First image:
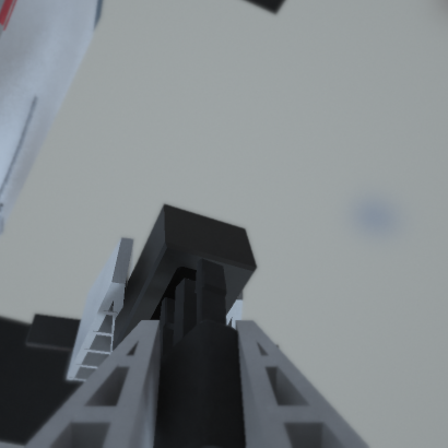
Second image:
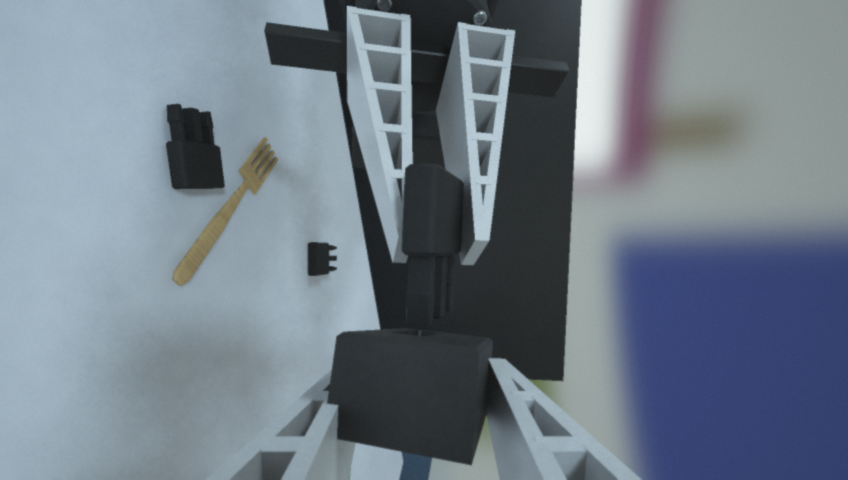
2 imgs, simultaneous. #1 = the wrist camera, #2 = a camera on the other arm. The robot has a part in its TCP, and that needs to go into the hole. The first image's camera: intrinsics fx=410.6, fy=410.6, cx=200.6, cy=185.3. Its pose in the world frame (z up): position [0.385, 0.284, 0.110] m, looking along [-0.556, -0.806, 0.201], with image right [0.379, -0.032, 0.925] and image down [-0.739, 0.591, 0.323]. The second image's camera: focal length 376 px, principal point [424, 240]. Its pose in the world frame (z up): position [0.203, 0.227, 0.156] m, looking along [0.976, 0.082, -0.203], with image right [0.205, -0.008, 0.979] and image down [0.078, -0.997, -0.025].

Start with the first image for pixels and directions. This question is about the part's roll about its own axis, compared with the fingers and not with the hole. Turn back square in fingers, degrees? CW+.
-29.6°
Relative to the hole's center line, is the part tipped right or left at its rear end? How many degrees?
left, 5.3°
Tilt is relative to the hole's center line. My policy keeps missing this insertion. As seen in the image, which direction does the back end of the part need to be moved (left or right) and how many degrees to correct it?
Right, 5.3 degrees
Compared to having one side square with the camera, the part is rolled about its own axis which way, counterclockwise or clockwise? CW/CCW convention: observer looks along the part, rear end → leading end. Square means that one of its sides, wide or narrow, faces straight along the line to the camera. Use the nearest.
clockwise
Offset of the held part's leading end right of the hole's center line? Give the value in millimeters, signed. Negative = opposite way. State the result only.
5
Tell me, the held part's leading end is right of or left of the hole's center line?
right
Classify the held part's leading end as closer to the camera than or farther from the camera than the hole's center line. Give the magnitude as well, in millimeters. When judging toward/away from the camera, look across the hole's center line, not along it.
closer, 10 mm
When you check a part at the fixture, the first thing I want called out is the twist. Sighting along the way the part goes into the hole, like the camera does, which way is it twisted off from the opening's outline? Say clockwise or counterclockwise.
clockwise
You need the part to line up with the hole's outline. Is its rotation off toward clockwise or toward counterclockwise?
It's off toward clockwise.
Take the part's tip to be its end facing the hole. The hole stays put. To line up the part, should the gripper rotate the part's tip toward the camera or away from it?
Rotate the tip 10.3° away from the camera.
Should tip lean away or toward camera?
away
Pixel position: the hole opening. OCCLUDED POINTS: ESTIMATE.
[174, 300]
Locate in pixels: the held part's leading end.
[191, 284]
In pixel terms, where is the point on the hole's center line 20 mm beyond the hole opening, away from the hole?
[177, 365]
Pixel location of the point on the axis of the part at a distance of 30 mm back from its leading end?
[189, 410]
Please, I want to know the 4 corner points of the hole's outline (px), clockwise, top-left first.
[178, 265], [205, 272], [170, 332], [146, 327]
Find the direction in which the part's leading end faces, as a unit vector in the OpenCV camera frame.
[0.00, -0.66, 0.75]
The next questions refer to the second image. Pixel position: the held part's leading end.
[431, 316]
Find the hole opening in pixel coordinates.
[419, 332]
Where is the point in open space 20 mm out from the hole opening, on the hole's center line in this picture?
[427, 253]
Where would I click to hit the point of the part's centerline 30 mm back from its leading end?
[435, 208]
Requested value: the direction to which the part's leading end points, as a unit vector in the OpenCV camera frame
[-0.04, 1.00, 0.00]
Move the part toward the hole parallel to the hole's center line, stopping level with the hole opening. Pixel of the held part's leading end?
[429, 331]
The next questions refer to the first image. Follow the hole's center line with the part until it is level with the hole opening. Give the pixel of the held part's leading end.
[190, 273]
